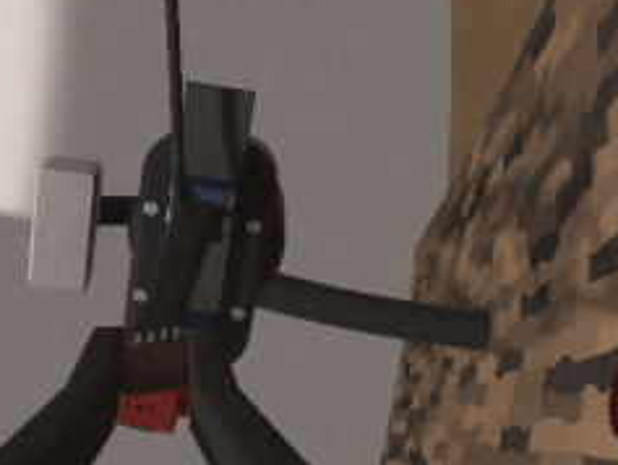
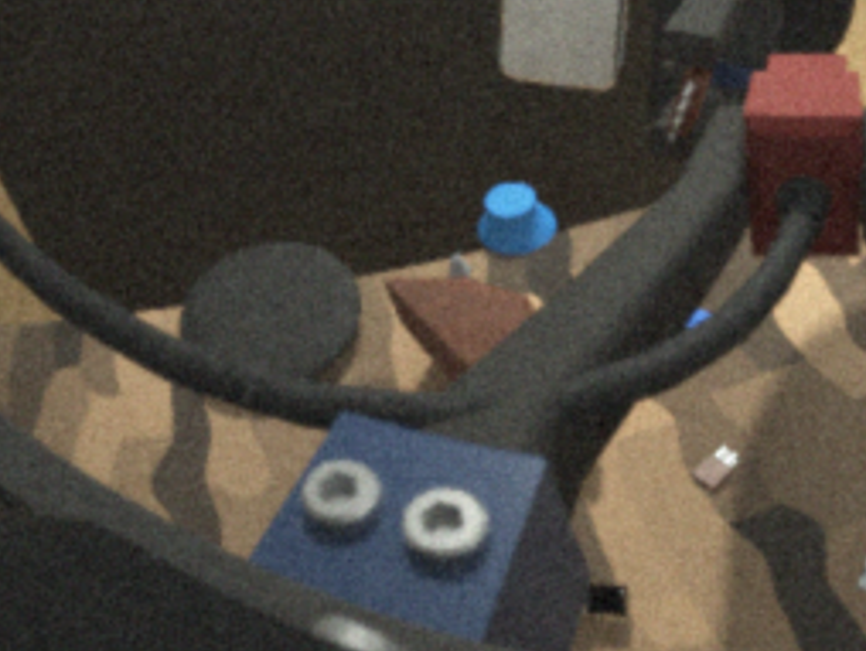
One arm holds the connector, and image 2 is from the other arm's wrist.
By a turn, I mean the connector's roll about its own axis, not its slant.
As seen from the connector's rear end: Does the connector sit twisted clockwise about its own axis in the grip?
no

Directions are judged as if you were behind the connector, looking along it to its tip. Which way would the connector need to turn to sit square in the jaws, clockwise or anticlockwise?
clockwise

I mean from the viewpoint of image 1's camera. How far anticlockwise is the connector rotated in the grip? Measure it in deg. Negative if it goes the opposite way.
12
